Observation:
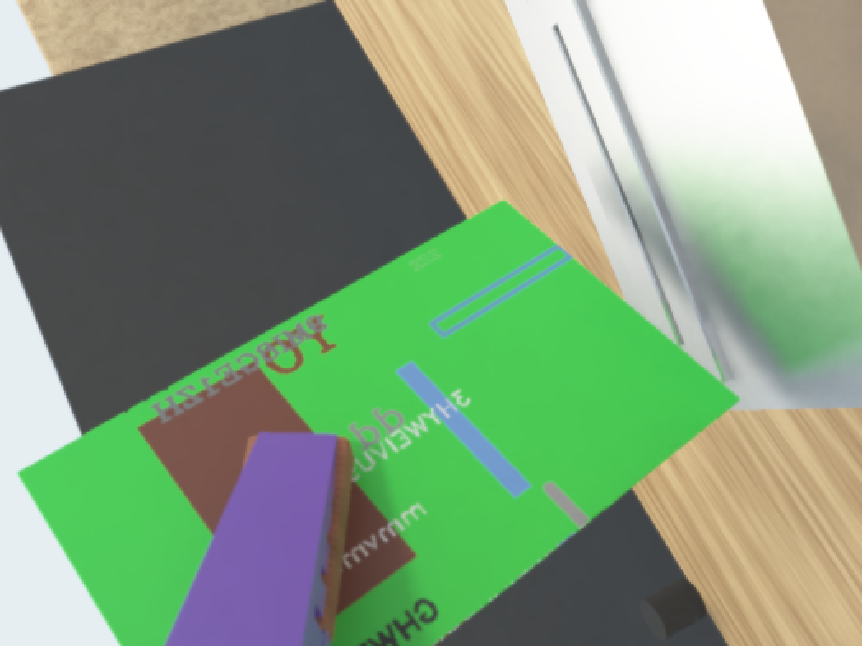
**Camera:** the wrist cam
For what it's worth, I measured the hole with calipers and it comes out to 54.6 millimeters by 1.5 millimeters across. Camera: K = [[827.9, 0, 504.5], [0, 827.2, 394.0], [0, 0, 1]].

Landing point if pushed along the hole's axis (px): (650, 275)
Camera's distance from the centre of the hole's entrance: 13.9 cm
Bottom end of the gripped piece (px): (612, 291)
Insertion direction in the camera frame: [0.87, -0.40, 0.30]
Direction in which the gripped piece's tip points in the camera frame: [0.76, -0.52, 0.39]
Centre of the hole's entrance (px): (619, 189)
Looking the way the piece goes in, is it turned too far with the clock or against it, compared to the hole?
Against it
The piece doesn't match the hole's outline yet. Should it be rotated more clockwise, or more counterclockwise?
It should be rotated more clockwise.
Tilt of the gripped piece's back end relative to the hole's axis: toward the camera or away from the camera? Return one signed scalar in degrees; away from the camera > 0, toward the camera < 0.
-7
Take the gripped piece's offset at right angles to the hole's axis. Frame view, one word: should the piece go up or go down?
up
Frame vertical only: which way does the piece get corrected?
Toward the top
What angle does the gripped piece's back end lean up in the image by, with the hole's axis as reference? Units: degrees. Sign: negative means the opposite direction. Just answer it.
-8
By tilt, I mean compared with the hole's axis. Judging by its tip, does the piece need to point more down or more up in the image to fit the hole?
down
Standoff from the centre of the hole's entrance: 0.76 cm
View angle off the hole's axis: 60°
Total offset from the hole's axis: 1.48 cm
